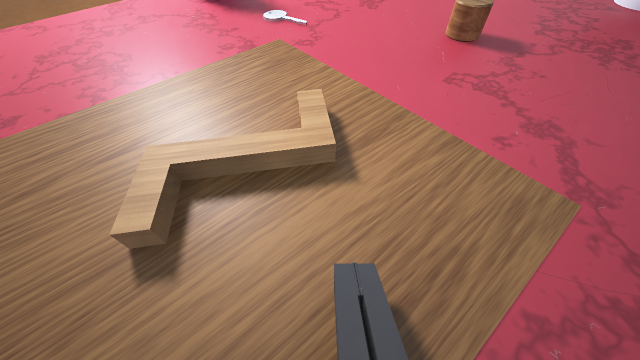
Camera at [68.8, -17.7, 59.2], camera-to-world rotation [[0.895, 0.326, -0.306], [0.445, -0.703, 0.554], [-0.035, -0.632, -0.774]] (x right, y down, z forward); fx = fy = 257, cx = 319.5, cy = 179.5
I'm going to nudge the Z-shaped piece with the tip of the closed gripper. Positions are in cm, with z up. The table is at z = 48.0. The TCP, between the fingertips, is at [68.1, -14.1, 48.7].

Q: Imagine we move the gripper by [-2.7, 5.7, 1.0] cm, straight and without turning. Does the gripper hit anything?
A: No.
